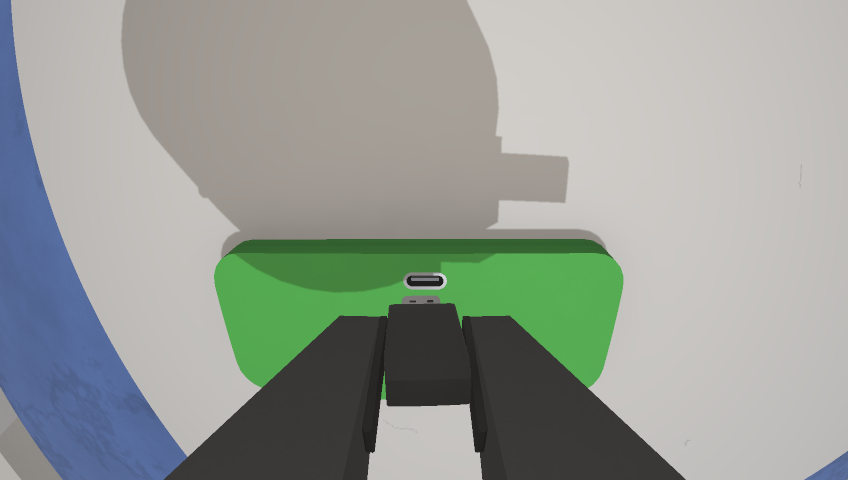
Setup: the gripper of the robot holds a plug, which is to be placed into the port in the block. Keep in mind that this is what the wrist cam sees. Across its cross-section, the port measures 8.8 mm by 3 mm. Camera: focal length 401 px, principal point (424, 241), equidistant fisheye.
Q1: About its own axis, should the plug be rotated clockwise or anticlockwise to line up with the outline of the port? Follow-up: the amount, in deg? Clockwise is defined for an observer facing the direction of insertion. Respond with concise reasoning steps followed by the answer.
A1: Across its tip, its midline runs from (402, 300) to (439, 300)
Matched to the port, that would run from (402, 300) to (439, 299)
So it's rolled about 1° clockwise
Final answer: 1° anticlockwise

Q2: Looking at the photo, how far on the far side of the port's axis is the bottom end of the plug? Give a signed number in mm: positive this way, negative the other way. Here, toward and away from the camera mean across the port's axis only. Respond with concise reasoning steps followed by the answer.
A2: Tip at (420, 300), port at (425, 281)
Gap along the axis ≈ 8.6 mm
Pushed straight in, it lands at (422, 282)
Its miss has a component of 1.5 px further from the camera
Scale that way ≈ 3.76 px/mm
Offset = 1.5 / 3.76 = 0.4 mm
Final answer: 0.4

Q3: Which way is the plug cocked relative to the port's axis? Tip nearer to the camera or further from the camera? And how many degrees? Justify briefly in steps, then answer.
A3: If it were straight, the plug would be seen about 30° from end-on
It's seen about 24° from end-on
Its back end leans 30 - 24 = 6° nearer to the camera, so its tip points further from the camera
Final answer: 6° further

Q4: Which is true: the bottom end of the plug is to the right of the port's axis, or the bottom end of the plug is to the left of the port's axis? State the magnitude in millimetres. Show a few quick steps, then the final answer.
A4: Tip at (420, 300), port at (425, 281)
Gap along the axis ≈ 8.6 mm
Pushed straight in, it lands at (422, 282)
Its miss has a component of 2.2 px to the left
Scale that way ≈ 4.23 px/mm
Offset = 2.2 / 4.23 = 0.5 mm
Final answer: 0.5 mm left

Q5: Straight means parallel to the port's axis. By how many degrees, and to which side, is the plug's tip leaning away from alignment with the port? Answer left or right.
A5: 4 degrees, left

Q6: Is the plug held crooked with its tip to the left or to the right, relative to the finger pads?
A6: Left

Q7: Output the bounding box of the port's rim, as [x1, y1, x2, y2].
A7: [406, 275, 443, 286]

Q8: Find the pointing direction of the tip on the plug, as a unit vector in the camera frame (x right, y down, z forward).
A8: [-0.04, -0.27, 0.96]

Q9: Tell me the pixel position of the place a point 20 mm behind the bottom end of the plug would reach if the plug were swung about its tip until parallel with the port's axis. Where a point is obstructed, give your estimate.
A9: (415, 356)

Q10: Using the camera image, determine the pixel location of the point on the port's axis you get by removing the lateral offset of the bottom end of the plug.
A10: (423, 299)
